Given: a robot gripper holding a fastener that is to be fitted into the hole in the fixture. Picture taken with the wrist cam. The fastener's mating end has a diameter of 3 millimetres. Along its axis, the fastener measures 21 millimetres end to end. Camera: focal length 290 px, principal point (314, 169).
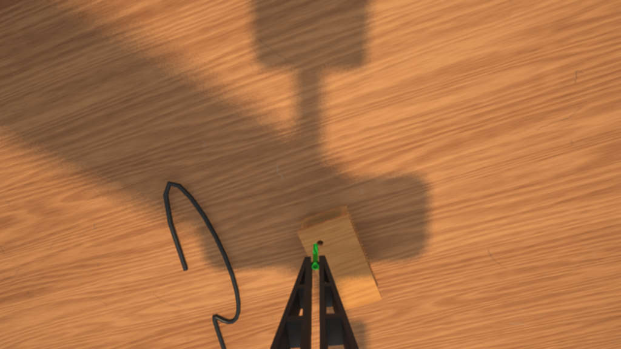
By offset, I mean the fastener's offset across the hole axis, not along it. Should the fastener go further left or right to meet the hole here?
right
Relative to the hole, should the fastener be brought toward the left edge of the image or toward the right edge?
It should be brought toward the right edge.
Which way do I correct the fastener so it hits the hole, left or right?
right
